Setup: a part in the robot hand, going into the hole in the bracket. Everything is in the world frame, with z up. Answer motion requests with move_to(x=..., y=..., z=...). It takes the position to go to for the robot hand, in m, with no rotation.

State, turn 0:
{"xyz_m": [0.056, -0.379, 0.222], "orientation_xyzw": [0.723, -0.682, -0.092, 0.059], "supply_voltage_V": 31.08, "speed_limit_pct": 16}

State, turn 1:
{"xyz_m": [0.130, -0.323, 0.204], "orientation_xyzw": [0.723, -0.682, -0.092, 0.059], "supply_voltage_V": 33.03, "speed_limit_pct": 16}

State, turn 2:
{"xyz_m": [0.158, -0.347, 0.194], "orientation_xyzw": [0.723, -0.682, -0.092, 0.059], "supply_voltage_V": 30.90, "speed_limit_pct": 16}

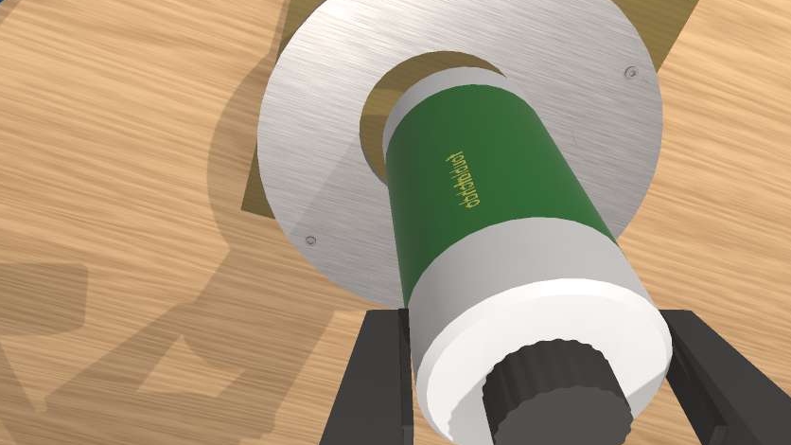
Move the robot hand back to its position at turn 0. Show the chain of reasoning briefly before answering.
Now at [0.158, -0.347, 0.194]
Move by [-0.102, -0.032, 0.028]
x: 0.158 - 0.102 = 0.056
y: -0.347 - 0.032 = -0.379
z: 0.194 + 0.028 = 0.222
Final answer: move_to(x=0.056, y=-0.379, z=0.222)
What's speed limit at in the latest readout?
16%
